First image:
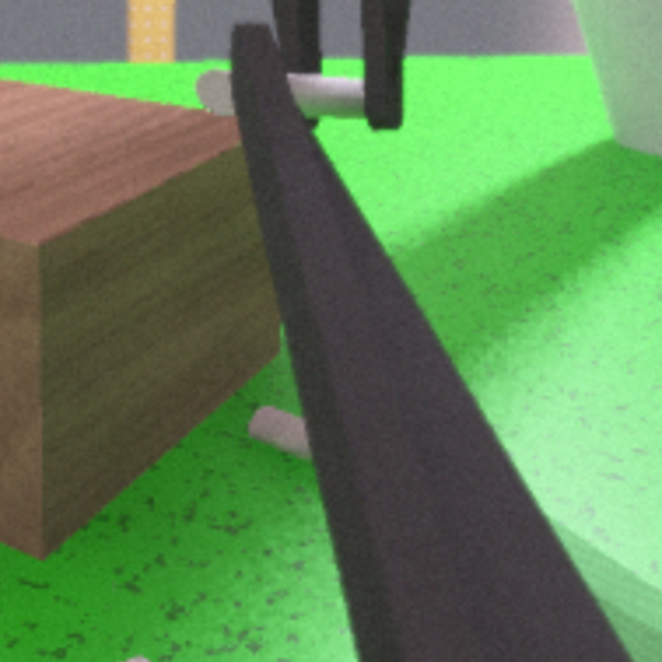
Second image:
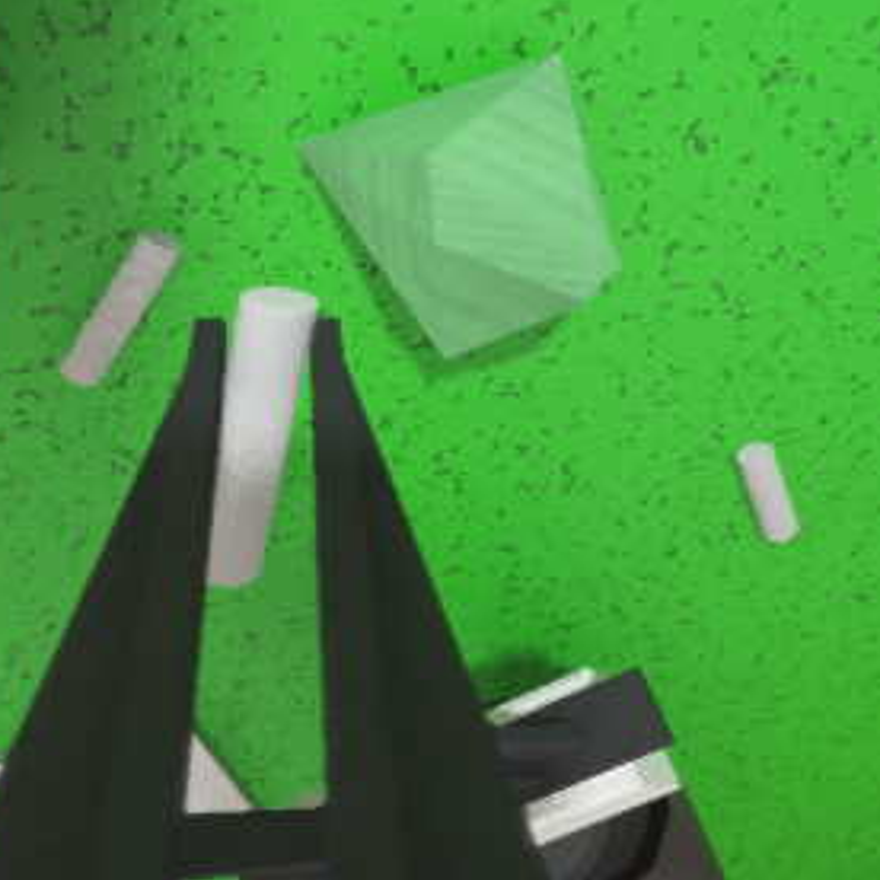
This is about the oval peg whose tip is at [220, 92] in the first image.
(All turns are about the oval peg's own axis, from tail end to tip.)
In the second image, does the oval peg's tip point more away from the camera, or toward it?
away
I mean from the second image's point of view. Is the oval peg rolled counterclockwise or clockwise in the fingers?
counterclockwise
